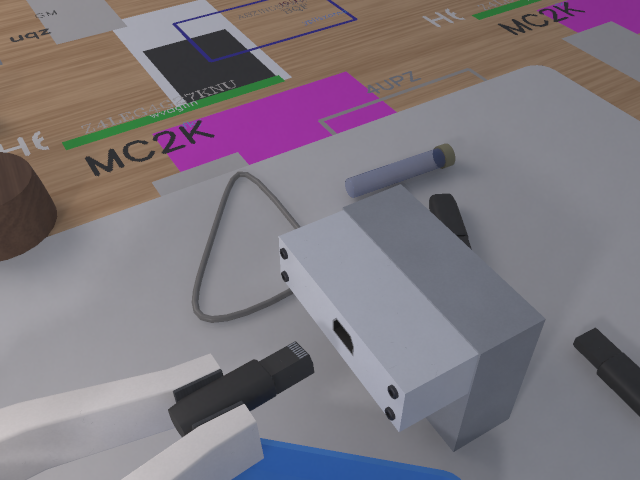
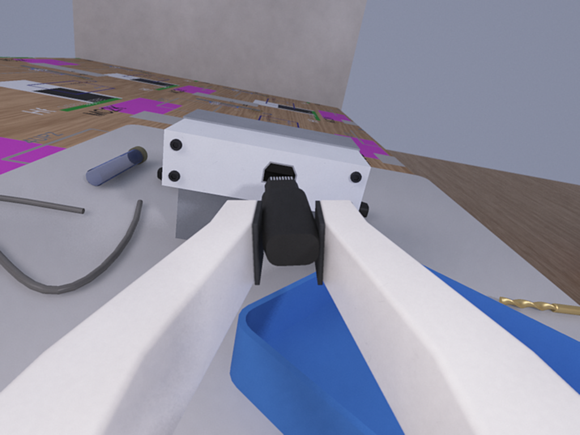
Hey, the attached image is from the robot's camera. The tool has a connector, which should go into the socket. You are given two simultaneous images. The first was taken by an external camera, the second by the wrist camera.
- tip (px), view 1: (303, 355)
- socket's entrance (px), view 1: (343, 334)
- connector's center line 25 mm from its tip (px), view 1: (246, 387)
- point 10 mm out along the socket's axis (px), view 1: (321, 345)
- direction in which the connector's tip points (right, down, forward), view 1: [0.81, -0.40, 0.42]
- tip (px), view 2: (281, 186)
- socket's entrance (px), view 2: (279, 174)
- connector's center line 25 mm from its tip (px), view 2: (285, 210)
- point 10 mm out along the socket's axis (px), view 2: (279, 181)
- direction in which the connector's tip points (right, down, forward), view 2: [-0.08, -0.41, 0.91]
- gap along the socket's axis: 18.1 mm
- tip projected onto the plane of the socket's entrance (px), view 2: (282, 173)
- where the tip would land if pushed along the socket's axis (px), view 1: (344, 335)
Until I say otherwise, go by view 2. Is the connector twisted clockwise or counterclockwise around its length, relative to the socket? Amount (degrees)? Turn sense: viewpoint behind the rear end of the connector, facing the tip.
10.4 degrees counterclockwise
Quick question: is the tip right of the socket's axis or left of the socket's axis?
right
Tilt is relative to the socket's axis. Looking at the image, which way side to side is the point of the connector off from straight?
Left
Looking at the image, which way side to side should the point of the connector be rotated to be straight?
Right
